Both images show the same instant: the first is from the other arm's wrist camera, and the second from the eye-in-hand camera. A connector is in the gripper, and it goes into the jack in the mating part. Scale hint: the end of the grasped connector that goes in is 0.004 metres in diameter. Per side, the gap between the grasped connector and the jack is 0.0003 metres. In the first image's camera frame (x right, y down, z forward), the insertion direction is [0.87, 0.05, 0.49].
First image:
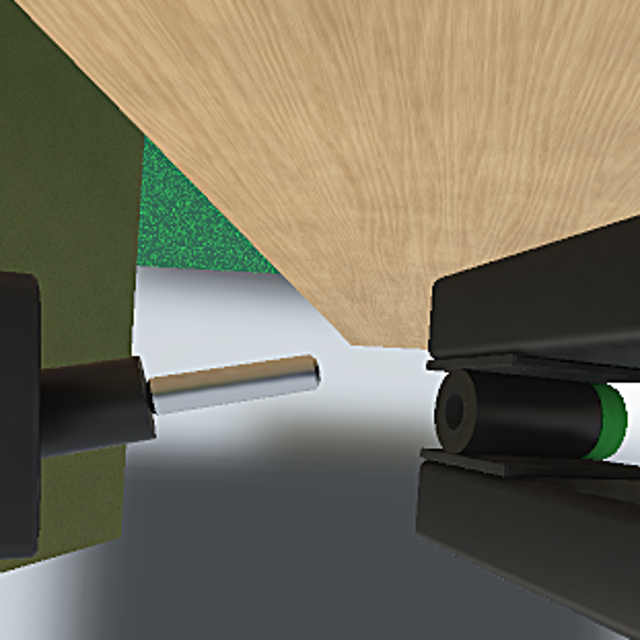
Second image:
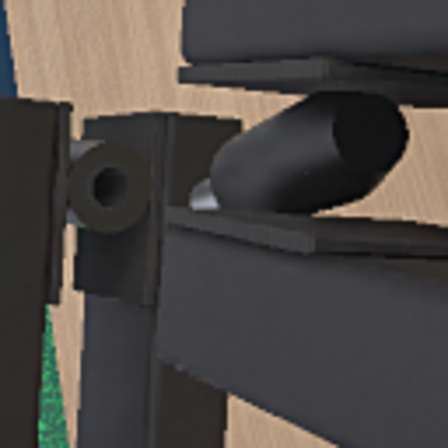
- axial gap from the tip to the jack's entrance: 17.9 mm
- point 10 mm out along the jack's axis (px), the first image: [380, 406]
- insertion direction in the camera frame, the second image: [-0.46, -0.05, 0.89]

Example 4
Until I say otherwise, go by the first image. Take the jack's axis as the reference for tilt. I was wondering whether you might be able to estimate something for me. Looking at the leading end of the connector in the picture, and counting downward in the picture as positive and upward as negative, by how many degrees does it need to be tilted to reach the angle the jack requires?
+14°
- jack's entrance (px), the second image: [110, 187]
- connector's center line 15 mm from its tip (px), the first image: [177, 392]
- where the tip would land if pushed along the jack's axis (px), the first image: [456, 383]

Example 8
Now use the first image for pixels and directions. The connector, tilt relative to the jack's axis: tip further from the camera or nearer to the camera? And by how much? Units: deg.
9° nearer

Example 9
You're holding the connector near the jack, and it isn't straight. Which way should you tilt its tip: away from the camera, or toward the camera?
away
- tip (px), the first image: [317, 371]
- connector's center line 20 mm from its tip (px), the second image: [262, 177]
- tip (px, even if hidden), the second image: [207, 200]
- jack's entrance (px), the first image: [454, 411]
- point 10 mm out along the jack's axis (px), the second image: [146, 193]
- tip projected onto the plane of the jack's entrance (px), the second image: [136, 188]
